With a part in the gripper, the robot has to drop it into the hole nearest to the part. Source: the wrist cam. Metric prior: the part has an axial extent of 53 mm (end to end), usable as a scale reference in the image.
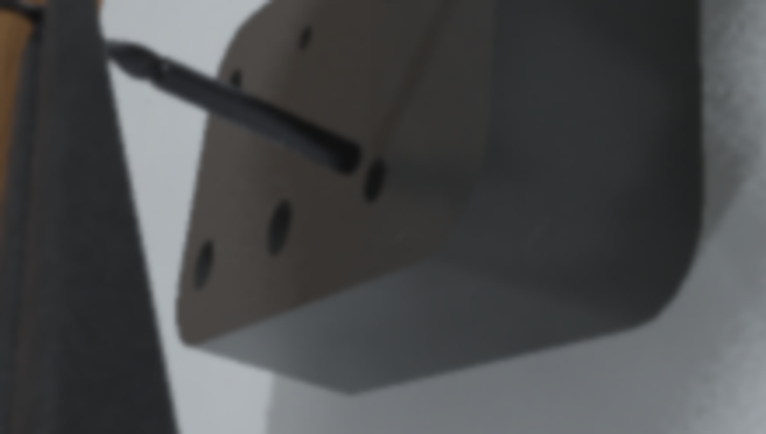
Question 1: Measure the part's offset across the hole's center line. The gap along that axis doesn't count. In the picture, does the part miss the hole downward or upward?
It misses upward in the picture.

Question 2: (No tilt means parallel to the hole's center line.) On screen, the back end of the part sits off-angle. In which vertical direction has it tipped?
Up

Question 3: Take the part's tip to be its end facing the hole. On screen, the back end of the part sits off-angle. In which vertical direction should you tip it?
Down

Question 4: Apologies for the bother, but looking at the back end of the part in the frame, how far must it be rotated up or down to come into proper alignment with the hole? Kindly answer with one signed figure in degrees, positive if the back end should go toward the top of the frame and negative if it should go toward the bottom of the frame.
-6°

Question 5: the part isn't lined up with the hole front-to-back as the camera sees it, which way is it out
back, away from the camera

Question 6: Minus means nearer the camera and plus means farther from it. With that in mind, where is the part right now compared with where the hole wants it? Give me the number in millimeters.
+2.2 mm

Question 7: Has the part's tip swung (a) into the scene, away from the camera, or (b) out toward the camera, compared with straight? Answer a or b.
a

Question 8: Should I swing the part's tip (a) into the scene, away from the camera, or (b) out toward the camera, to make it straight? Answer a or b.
b
